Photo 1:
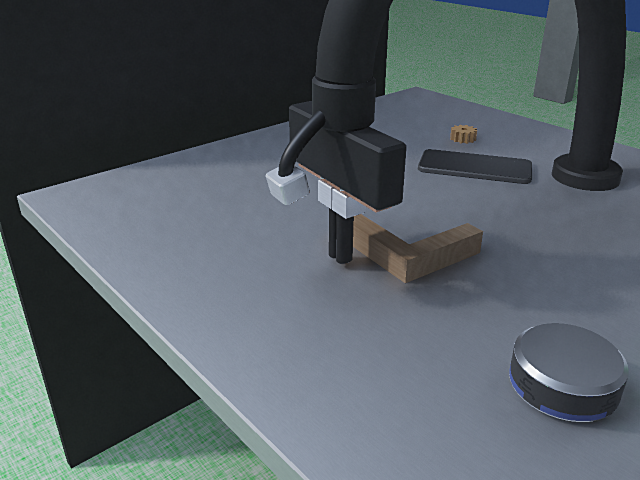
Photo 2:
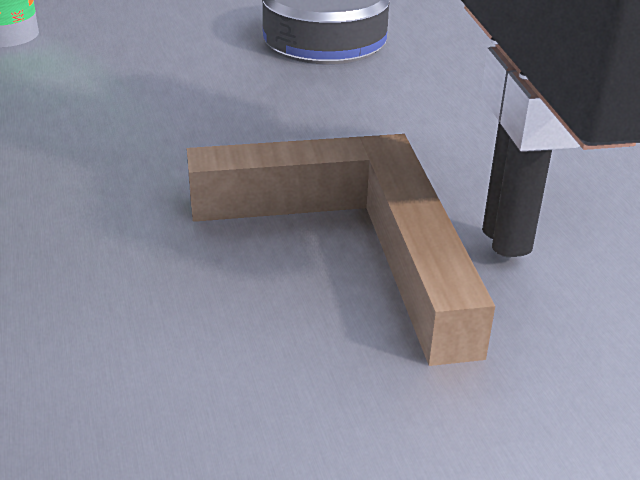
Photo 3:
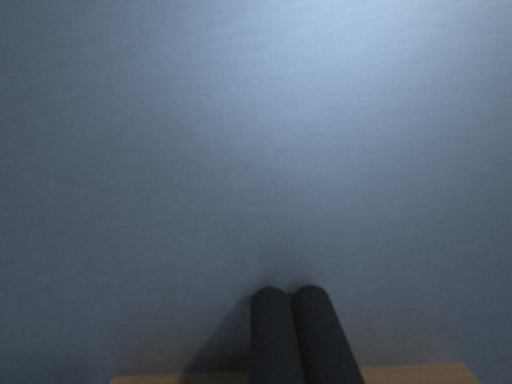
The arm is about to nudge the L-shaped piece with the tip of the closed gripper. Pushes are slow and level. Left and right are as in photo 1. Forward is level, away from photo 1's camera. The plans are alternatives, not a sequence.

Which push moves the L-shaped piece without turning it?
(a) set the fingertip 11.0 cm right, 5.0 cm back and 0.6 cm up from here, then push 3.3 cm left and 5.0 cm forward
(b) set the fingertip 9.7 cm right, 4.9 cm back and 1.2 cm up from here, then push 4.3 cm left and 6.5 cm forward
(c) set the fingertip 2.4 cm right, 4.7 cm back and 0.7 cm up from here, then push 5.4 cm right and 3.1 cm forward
(a)
